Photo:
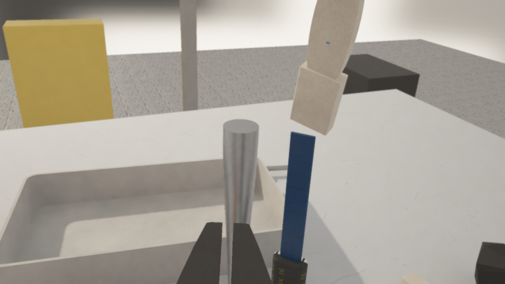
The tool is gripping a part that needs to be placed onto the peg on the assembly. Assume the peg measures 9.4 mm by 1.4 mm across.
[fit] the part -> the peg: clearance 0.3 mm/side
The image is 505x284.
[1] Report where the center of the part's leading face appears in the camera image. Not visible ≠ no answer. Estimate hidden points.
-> (311, 123)

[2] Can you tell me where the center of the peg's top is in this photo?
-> (303, 134)

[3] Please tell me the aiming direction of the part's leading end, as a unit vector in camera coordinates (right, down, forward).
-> [-0.10, 0.74, 0.67]

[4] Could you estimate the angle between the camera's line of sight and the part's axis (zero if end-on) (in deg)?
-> 52 deg

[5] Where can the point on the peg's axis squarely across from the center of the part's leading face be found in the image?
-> (304, 118)

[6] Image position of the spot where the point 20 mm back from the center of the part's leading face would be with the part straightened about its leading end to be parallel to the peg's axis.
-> (317, 66)

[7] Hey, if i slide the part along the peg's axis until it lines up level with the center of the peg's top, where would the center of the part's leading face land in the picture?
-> (309, 139)

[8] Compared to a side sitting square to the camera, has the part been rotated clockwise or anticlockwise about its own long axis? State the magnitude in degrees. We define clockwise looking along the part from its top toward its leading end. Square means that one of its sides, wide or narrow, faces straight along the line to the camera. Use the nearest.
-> clockwise, 19 deg

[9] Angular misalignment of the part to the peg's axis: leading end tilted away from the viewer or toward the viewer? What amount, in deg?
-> away, 16 deg

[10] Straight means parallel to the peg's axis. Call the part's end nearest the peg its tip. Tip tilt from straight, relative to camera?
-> 16° away from the camera.

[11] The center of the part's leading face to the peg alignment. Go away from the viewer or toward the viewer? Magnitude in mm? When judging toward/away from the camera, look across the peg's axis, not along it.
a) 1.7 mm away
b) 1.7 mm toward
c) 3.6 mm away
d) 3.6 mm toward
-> c

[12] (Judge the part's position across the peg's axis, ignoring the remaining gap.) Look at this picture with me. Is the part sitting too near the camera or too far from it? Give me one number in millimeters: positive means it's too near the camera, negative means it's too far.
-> +3.6 mm

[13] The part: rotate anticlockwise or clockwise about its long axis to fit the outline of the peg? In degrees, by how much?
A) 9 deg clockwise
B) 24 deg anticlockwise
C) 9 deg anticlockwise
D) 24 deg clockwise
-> C

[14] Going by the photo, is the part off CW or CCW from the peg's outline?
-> It's off 9° CW.

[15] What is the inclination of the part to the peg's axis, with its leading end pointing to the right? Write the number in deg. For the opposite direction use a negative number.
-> -6
